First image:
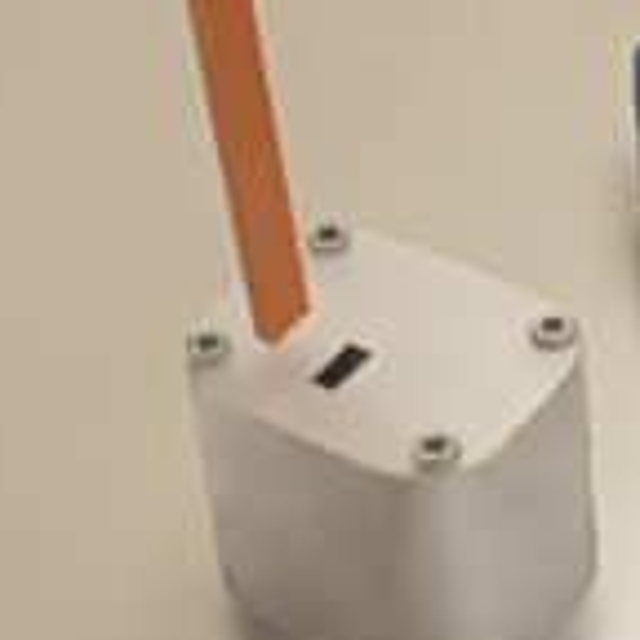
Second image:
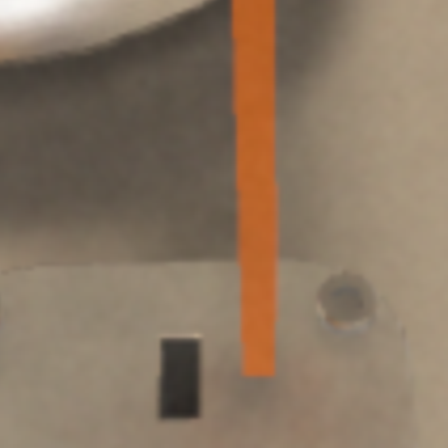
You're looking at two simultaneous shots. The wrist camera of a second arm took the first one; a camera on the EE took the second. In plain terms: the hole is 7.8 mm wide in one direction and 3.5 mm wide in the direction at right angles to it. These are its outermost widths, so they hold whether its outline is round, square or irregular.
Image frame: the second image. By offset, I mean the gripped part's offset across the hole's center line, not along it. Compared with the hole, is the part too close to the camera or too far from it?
Too far

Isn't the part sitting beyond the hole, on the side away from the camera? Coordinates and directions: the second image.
Yes

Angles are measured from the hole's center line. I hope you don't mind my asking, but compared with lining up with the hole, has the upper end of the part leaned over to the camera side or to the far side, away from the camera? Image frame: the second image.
Far side

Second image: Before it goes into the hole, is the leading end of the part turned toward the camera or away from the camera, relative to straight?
toward

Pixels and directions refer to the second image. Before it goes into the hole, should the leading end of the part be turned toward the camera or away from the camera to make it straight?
away

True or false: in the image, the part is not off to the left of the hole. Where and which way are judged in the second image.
True

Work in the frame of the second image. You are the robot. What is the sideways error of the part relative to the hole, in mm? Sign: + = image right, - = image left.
+7.1 mm
